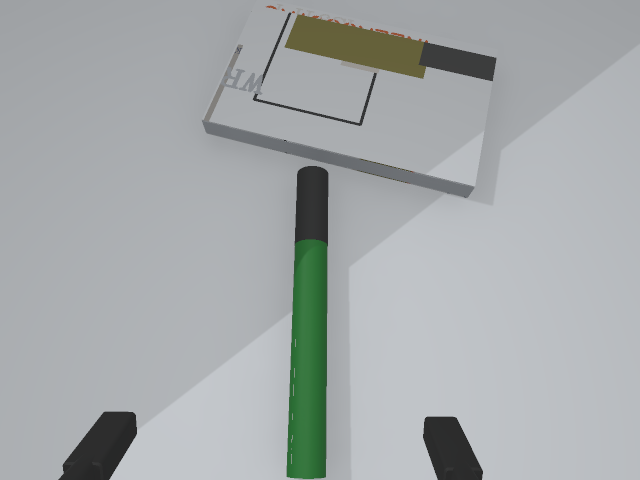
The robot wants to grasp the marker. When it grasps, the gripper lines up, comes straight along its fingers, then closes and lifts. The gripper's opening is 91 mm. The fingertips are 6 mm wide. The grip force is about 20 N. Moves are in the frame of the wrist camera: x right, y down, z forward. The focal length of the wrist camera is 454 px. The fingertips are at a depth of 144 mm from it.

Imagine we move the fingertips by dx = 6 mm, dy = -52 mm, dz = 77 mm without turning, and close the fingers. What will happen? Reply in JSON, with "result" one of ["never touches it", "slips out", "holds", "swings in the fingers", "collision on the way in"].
{"result": "holds"}
